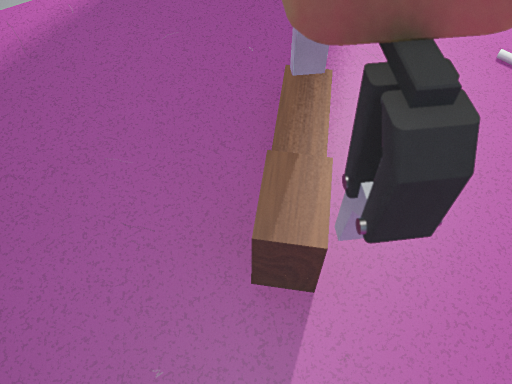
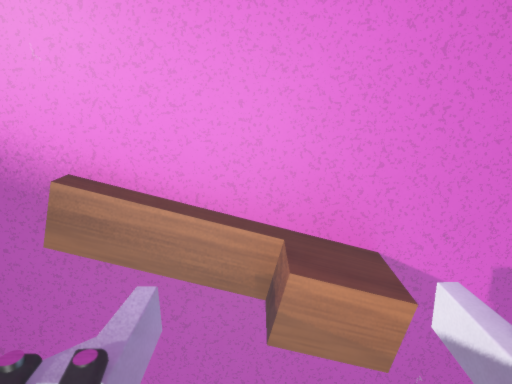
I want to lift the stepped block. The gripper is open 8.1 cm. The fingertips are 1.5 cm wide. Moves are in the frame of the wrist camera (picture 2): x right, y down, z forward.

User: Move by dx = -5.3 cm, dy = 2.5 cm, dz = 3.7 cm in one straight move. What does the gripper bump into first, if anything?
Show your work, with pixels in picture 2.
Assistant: Path of the gripper's tip: (296, 307) to (153, 339)
Height above the table: 5.4 cm to 2.6 cm
After 3.2 cm, a finger hits the stepped block at (355, 303).
Answer: The stepped block

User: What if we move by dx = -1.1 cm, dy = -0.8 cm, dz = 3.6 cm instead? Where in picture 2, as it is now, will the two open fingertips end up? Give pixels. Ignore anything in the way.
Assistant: (156, 259) and (360, 256)
